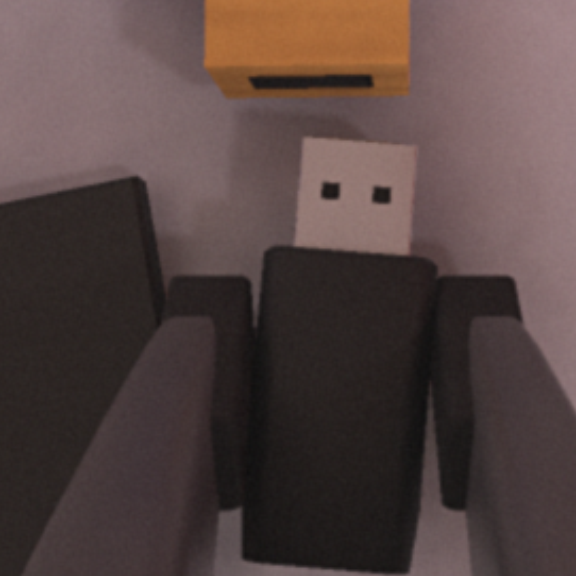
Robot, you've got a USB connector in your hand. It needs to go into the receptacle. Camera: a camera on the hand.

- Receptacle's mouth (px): (311, 82)
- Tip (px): (360, 143)
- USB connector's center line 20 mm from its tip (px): (344, 332)
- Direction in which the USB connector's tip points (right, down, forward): [0.08, -0.99, 0.13]
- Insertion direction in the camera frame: [0.00, -0.99, 0.12]
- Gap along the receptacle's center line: 5.9 mm
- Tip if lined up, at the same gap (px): (311, 137)
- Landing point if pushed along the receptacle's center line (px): (360, 89)
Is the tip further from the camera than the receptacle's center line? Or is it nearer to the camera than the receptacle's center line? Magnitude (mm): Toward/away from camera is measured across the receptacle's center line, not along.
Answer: 2.9 mm further
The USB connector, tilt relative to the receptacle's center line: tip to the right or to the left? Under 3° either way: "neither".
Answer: Right
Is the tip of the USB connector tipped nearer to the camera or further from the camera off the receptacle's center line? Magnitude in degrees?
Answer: 1° further
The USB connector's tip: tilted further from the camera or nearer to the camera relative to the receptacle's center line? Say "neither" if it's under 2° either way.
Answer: neither
